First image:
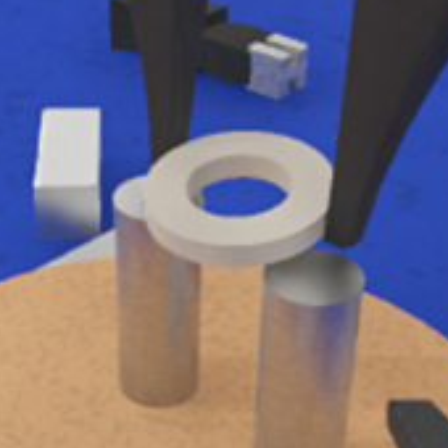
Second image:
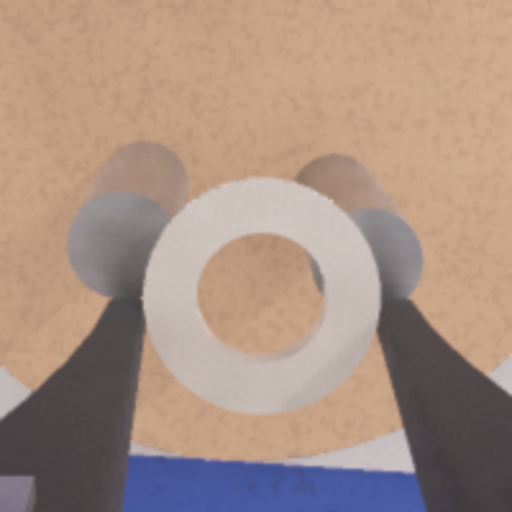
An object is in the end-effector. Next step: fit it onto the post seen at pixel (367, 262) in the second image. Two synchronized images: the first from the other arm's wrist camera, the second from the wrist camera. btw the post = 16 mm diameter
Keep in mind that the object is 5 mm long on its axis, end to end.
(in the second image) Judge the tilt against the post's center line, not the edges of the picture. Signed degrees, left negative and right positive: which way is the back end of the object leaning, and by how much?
+2°

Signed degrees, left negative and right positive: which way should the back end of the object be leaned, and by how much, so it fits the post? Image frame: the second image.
-2°

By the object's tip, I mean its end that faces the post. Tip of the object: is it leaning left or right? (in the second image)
Left.

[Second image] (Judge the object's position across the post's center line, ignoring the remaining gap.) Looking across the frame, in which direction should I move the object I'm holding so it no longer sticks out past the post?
To the right.

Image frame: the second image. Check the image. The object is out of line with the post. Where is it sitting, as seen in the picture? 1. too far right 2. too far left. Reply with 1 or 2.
2

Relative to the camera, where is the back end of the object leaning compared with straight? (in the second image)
Toward the camera
